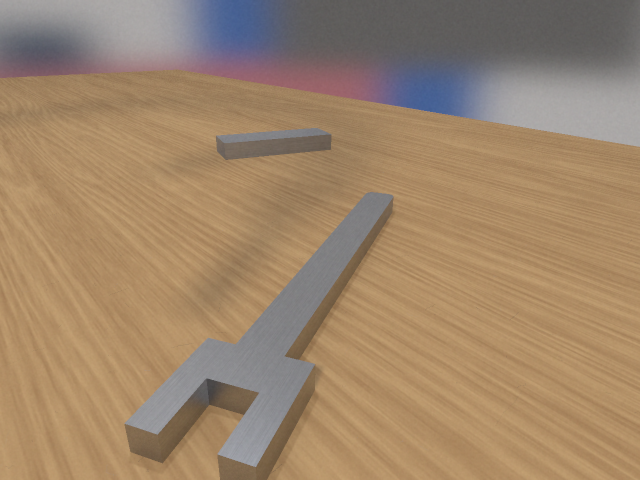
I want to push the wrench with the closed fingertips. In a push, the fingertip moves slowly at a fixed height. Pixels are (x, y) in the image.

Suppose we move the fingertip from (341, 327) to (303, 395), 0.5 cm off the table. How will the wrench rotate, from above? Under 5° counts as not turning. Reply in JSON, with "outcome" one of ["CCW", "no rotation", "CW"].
{"outcome": "no rotation"}
